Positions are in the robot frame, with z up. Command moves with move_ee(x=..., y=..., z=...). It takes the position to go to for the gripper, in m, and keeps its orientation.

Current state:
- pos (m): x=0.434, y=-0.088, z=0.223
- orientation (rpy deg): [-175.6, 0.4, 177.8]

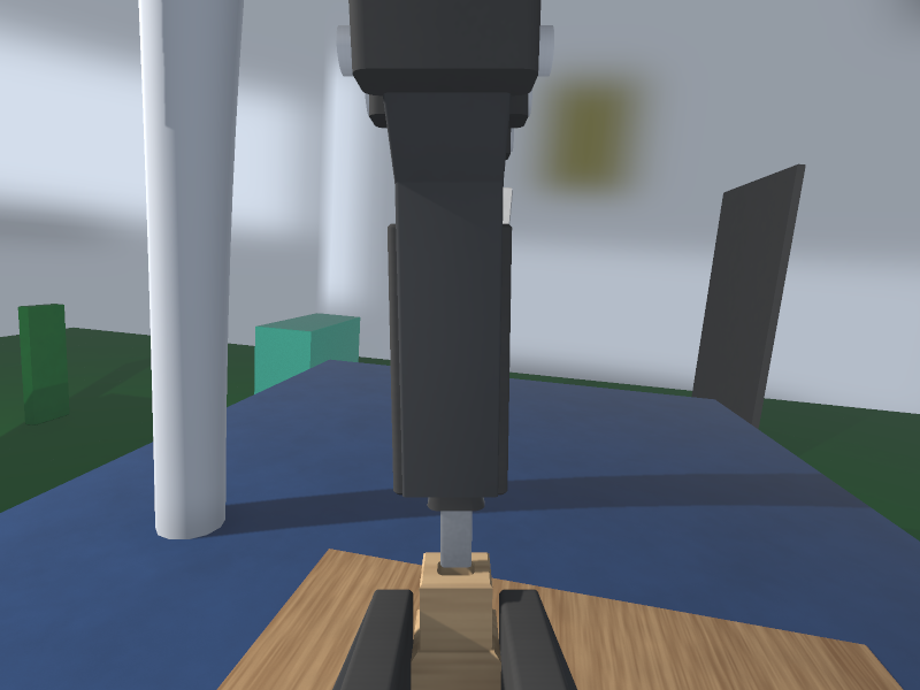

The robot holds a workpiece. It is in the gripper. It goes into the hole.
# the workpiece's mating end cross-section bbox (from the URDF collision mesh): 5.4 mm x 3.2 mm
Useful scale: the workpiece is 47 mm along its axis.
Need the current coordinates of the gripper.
x=0.434, y=-0.088, z=0.223
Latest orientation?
[-175.6, 0.4, 177.8]
